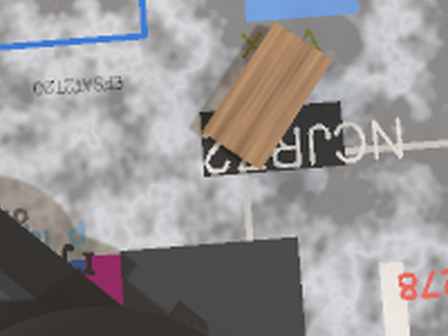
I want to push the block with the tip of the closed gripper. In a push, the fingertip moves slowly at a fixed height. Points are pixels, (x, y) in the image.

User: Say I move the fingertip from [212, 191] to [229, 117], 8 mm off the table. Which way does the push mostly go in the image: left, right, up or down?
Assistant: up

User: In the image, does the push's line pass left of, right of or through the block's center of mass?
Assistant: Left of it

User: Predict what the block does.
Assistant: It slides, and turns clockwise by about 10° (seen from above).
